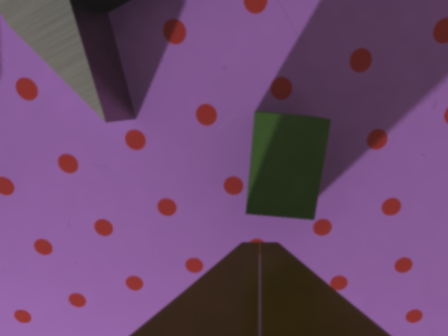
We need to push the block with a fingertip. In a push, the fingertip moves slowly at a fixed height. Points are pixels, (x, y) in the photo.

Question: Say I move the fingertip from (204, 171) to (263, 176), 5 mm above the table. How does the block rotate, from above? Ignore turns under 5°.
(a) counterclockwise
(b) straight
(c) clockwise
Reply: a
